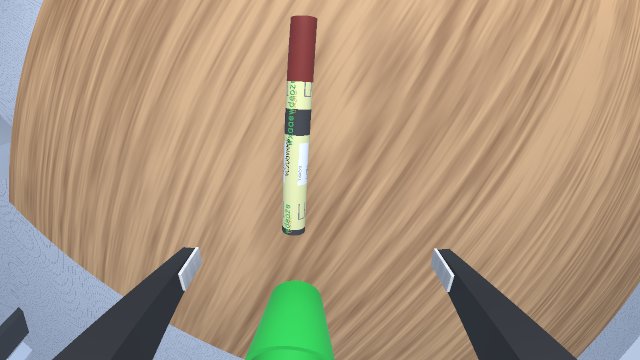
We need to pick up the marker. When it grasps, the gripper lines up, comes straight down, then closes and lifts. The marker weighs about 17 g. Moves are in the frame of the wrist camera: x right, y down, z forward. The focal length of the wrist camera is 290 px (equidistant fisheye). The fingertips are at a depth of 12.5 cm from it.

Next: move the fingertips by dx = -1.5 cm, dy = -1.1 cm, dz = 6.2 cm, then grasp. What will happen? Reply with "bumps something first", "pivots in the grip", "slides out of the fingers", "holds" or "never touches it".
never touches it
